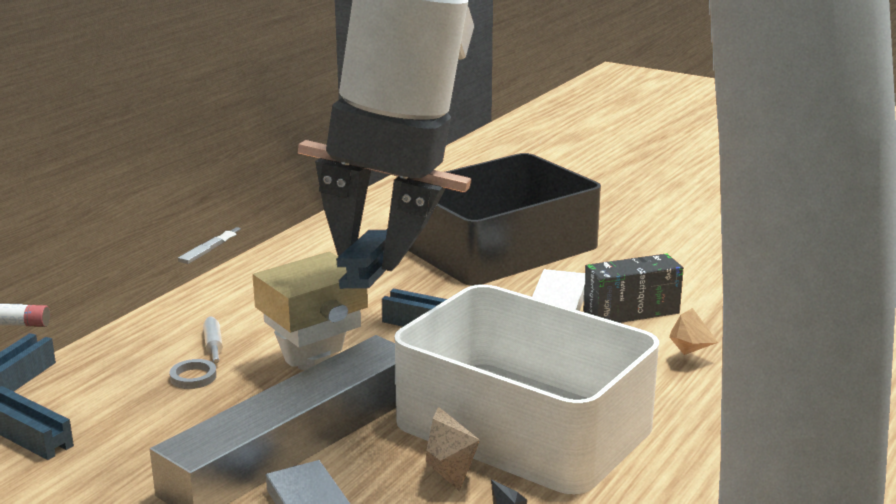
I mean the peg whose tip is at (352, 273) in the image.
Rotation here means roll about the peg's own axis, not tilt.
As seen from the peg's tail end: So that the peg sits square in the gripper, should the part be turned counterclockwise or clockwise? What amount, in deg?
Counterclockwise, 15°

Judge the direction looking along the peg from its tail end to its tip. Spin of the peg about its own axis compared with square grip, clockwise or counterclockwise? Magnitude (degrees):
Clockwise, 15°

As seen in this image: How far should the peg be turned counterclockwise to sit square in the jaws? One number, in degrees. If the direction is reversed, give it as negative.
-15

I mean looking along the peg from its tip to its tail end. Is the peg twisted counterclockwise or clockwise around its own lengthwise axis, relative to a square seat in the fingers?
Counterclockwise
